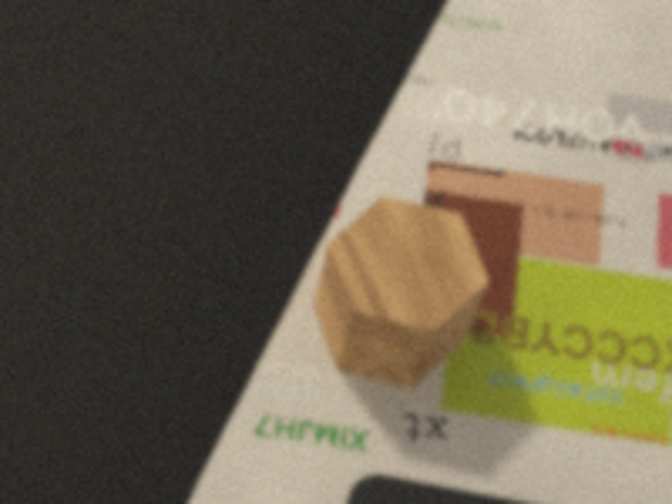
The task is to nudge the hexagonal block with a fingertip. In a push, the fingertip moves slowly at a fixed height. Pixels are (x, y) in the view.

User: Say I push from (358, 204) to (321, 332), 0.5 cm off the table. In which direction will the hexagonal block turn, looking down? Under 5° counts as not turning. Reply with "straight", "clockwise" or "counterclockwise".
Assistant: counterclockwise
